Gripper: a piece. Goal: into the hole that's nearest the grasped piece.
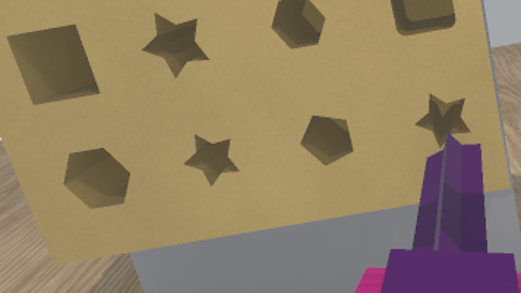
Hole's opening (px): [444, 119]
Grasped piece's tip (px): [456, 158]

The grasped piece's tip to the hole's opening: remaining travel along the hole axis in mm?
Hard to tell when looking along the axis: about 0 to 13 mm. A look from the side would settle it.
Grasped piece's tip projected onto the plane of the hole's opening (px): [456, 153]
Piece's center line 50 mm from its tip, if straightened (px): [456, 274]

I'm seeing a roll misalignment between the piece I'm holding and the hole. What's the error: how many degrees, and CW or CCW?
12° CW

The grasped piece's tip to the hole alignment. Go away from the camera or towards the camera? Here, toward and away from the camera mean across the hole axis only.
Towards

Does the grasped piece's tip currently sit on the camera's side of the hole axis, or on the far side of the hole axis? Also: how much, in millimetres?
Far side, 6.8 mm

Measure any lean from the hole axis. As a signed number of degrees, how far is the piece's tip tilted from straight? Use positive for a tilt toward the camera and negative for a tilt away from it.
+2°
